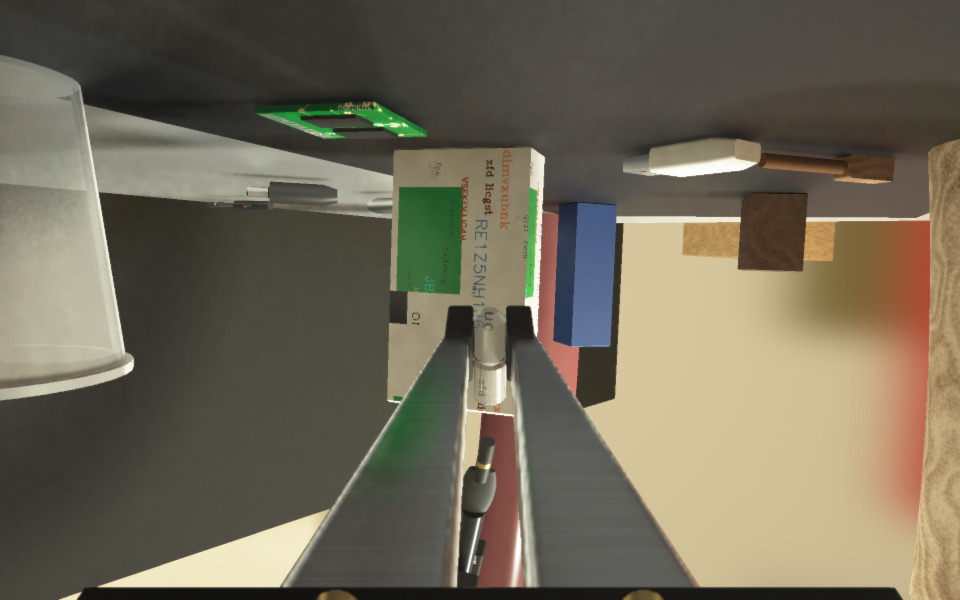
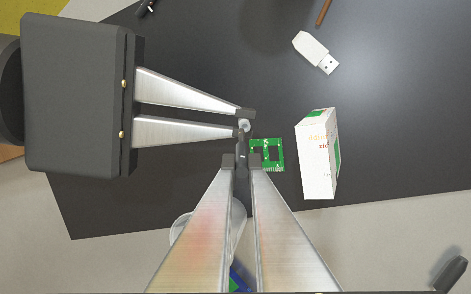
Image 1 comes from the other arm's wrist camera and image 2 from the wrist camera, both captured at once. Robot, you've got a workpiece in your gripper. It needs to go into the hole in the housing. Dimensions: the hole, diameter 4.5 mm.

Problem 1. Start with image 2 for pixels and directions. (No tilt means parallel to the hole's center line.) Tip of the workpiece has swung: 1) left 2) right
2
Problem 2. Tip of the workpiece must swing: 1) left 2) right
1
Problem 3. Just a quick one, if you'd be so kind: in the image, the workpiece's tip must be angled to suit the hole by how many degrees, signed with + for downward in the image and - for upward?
+10°
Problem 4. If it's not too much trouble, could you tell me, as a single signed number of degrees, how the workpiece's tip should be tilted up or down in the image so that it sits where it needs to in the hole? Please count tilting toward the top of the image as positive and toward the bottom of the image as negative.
-10°
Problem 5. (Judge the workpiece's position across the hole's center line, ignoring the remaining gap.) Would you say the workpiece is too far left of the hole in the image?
Yes
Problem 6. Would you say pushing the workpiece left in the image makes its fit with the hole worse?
Yes
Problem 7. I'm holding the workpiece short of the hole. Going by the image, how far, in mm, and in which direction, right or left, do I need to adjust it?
2.8 mm, right
